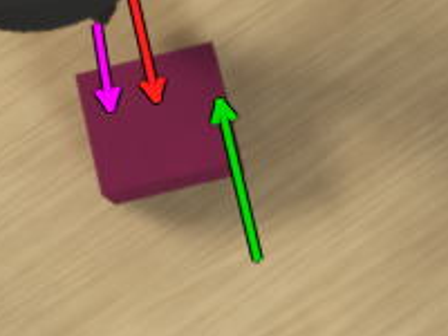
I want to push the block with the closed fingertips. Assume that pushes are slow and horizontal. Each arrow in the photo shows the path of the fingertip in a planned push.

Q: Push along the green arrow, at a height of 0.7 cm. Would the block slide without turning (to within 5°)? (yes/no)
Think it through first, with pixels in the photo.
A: The push goes from (257, 258) to (219, 101).
In the photo, it goes mostly up.
The center of mass is at (162, 125). Projected to the push's height, it's at (165, 129).
The push's line passes right of the center of mass.
Pushing up, right of the center of mass, turns it counterclockwise.
Answer: no
